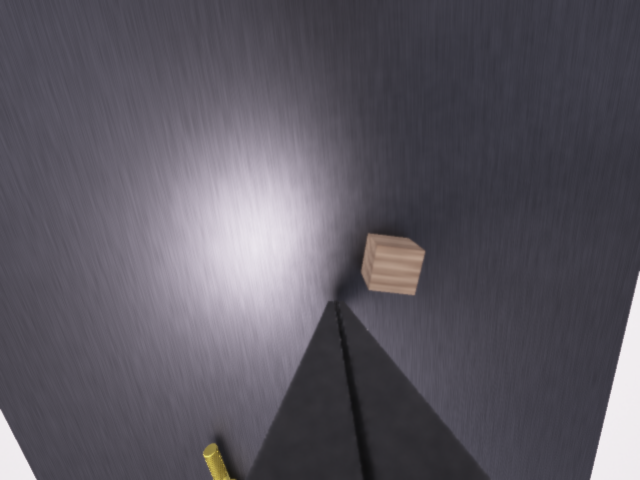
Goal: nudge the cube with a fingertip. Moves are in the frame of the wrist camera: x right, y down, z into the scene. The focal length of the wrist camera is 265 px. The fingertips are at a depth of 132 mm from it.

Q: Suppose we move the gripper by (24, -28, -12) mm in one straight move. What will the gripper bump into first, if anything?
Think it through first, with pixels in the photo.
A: Path of the gripper's tip: (335, 309) to (391, 253)
Height above the table: 8 mm to 13 mm
After 13 mm, a finger hits the cube at (368, 289).
Answer: The cube
